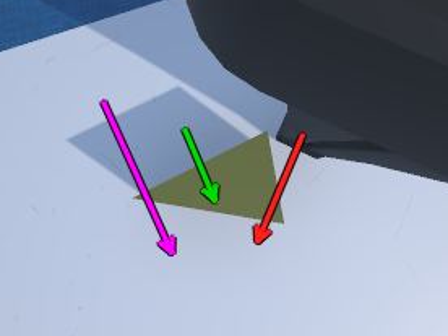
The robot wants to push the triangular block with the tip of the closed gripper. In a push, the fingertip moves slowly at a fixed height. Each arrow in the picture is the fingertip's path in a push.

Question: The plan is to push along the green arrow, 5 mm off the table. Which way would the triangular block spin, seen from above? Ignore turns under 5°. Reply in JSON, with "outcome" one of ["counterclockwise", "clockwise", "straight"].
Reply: {"outcome": "counterclockwise"}
